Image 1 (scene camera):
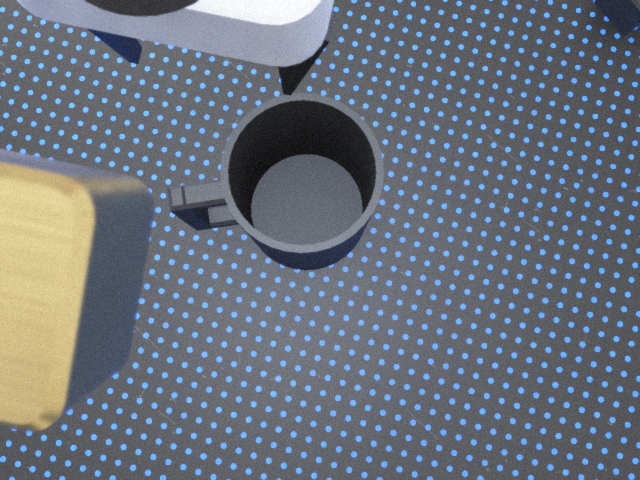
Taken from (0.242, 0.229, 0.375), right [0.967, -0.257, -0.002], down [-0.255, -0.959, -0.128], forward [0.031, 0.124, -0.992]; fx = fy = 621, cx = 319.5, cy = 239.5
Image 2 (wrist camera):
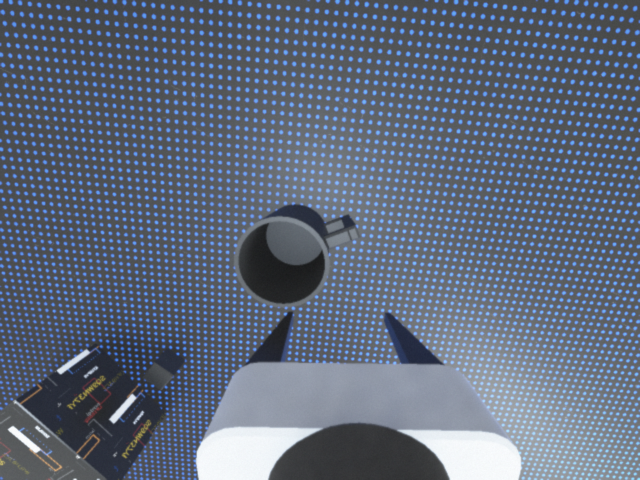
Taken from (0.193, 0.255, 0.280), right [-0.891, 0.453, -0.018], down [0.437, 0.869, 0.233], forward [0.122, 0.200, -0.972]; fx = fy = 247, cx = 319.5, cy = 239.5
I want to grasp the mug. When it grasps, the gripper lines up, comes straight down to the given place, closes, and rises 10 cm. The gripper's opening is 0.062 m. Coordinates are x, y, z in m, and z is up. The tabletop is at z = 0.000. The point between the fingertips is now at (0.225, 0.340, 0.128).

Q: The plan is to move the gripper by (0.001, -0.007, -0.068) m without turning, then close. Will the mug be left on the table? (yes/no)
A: no

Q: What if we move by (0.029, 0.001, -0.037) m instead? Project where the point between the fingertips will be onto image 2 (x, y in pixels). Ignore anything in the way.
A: (306, 307)

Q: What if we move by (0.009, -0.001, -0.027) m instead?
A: (325, 301)

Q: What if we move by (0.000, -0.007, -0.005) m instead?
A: (334, 305)

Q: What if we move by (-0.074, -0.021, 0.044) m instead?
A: (469, 265)

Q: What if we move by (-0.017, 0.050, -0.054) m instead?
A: (375, 321)

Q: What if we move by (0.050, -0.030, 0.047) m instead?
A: (227, 358)

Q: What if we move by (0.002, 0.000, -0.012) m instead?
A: (334, 309)
